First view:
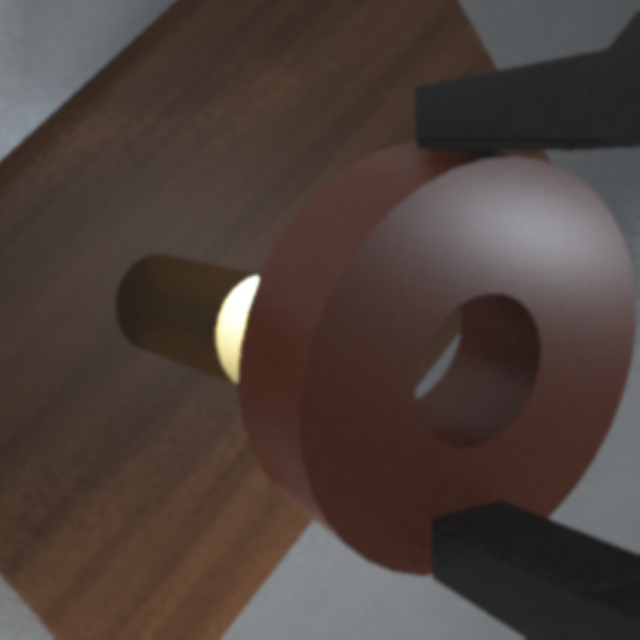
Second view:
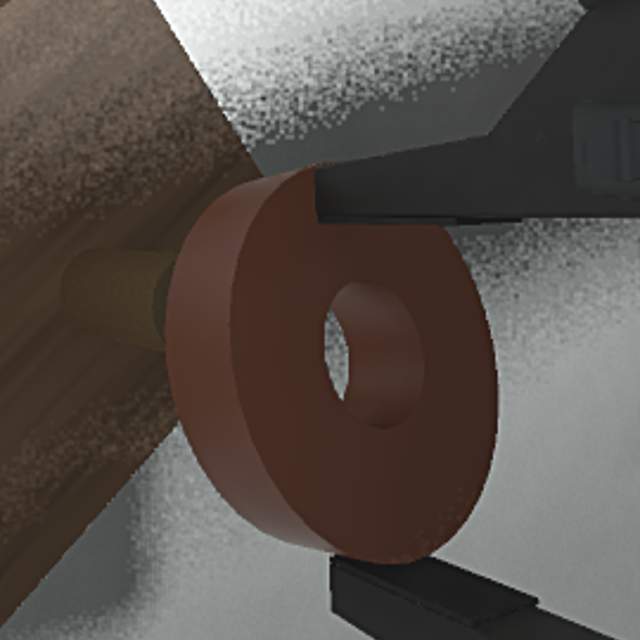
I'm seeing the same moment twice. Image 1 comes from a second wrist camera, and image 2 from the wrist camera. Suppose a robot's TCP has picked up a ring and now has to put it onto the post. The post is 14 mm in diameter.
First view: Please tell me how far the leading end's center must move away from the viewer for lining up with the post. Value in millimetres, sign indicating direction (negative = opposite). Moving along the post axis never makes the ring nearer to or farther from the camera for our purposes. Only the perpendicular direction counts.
-0.5

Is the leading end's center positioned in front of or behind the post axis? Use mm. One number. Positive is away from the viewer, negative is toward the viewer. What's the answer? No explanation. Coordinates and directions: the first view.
0.5

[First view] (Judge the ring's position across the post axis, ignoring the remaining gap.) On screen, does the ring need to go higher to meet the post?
No

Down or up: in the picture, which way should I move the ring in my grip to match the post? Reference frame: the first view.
down

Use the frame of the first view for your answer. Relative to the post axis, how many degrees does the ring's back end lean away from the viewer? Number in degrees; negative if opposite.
-0.3
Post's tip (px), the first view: (263, 333)
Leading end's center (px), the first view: (404, 336)
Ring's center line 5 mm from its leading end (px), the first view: (445, 355)
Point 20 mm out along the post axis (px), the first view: (404, 373)
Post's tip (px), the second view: (193, 305)
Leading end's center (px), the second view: (302, 353)
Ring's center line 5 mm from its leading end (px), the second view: (342, 353)
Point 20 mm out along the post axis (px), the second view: (320, 324)
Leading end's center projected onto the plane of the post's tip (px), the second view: (185, 331)
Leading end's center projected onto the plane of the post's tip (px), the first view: (273, 304)
